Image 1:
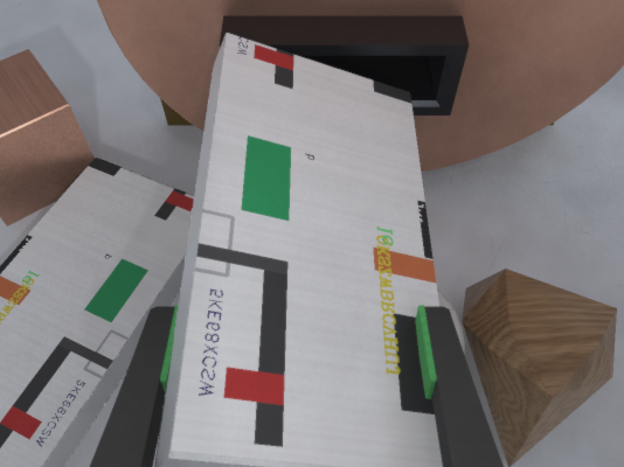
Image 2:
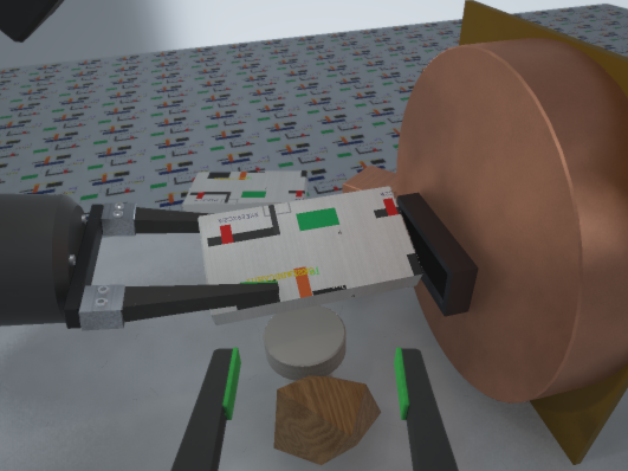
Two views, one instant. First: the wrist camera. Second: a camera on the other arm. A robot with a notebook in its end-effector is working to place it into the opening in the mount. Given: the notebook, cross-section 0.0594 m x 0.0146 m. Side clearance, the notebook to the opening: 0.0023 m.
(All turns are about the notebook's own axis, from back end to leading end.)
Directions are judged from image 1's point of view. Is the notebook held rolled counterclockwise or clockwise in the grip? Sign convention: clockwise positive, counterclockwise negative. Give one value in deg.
23
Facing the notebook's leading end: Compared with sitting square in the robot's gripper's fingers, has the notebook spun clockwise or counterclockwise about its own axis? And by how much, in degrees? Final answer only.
Counterclockwise, 23°
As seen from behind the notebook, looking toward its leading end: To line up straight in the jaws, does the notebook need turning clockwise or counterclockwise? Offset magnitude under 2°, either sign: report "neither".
Counterclockwise
